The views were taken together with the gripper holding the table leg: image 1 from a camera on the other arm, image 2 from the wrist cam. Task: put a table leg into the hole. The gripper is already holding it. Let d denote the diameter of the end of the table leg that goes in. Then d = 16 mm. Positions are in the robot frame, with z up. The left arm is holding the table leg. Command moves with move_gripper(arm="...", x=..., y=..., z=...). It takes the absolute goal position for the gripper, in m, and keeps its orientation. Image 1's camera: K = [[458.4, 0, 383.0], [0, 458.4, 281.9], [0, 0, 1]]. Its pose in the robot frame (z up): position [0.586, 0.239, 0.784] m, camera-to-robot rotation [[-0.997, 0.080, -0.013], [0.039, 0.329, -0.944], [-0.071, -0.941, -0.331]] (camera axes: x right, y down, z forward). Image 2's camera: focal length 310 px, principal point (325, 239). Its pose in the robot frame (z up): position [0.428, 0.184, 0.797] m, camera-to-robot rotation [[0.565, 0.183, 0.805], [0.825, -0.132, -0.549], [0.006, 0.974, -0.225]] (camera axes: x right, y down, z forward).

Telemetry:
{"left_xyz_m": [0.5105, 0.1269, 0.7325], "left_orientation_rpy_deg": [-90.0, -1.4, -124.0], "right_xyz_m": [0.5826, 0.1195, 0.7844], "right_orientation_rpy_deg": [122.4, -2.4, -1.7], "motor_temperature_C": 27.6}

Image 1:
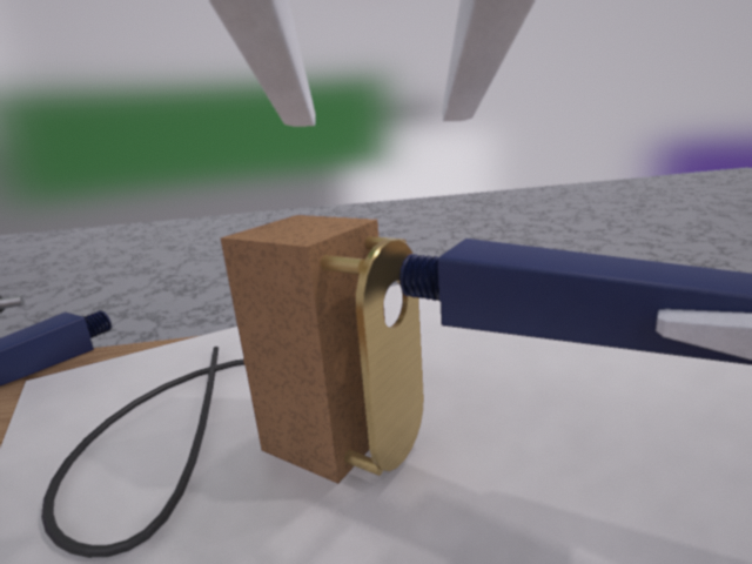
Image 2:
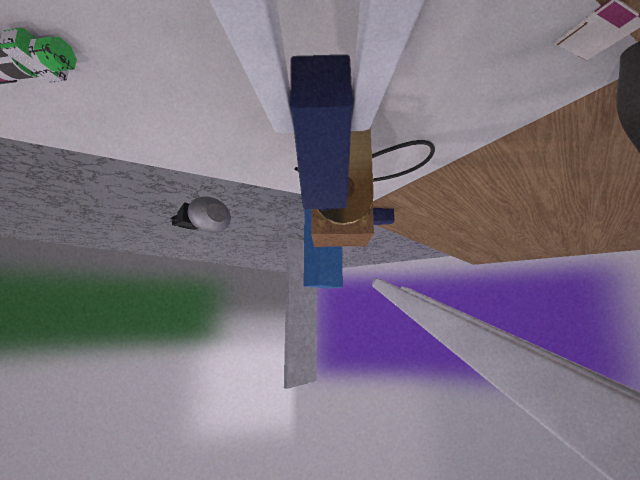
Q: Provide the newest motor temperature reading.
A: 27.6 C
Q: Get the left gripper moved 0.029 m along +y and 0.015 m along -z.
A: move_gripper(arm="left", x=0.5105, y=0.1559, z=0.7175)
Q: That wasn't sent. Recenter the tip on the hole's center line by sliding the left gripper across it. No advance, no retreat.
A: move_gripper(arm="left", x=0.5161, y=0.1352, z=0.7250)
